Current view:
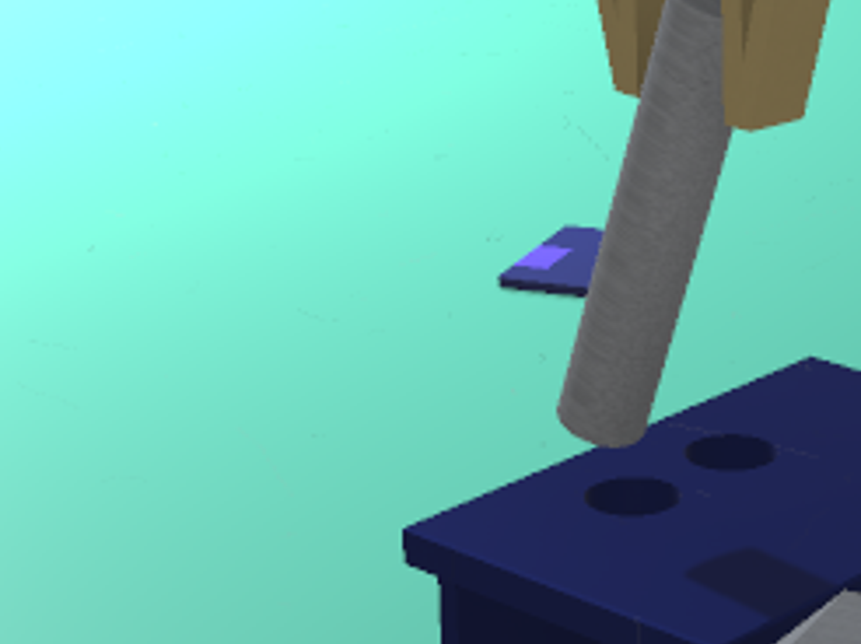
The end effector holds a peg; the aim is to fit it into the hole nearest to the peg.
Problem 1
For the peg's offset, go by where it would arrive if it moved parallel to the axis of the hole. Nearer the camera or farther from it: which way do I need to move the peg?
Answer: Farther from it.
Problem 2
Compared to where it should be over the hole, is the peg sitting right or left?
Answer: left
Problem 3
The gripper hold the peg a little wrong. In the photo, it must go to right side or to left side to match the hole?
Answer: Right side
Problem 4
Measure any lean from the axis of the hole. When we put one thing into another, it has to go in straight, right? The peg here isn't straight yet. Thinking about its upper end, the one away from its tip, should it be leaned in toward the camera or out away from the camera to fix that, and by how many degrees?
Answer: Out away from the camera, 16 degrees.
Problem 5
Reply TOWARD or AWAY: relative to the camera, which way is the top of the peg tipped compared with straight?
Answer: TOWARD
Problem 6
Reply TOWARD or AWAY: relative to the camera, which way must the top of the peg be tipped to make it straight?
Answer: AWAY
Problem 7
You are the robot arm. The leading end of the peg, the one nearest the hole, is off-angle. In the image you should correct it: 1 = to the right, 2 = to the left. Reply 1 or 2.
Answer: 1
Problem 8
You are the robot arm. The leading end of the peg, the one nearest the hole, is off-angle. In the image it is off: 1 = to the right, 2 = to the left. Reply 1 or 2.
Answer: 2
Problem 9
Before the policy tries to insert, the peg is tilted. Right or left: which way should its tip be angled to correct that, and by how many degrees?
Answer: Right, 13 degrees
